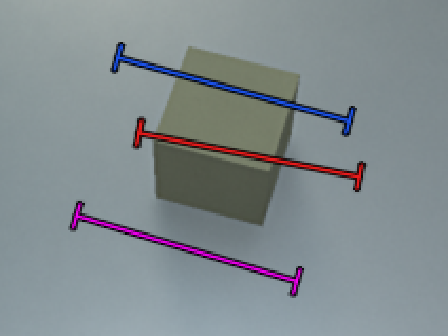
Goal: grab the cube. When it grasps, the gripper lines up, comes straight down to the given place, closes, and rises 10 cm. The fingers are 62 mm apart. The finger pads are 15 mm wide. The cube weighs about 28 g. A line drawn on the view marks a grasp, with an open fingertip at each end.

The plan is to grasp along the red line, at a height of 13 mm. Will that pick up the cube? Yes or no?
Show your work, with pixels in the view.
Open fingertips: (139, 133) and (359, 176)
Way in: clear.
The fingers overlap it by 18 mm from their tips.
Width at the pads: 30 mm
Once gripped, the pads press on it head-on.
Weight: about 28 g
Center of mass: (226, 137), 2 mm horizontally from the middle of where it's gripped
The pads can hold that.
Answer: Yes
